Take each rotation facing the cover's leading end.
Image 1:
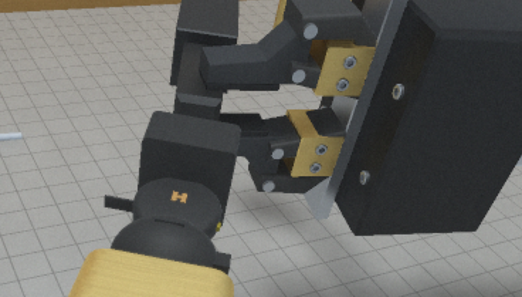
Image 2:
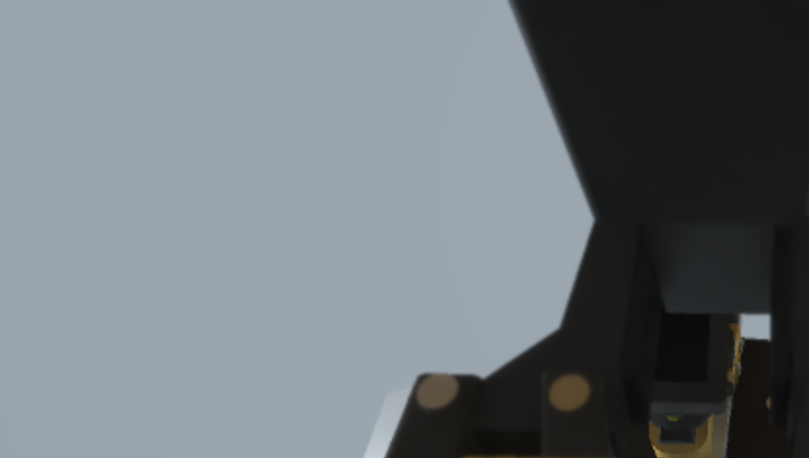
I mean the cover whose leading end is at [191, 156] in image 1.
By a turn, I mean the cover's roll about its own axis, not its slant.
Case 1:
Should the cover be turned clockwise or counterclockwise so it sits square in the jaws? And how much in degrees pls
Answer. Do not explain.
5 degrees clockwise
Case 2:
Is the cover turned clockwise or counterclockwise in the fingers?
Counterclockwise
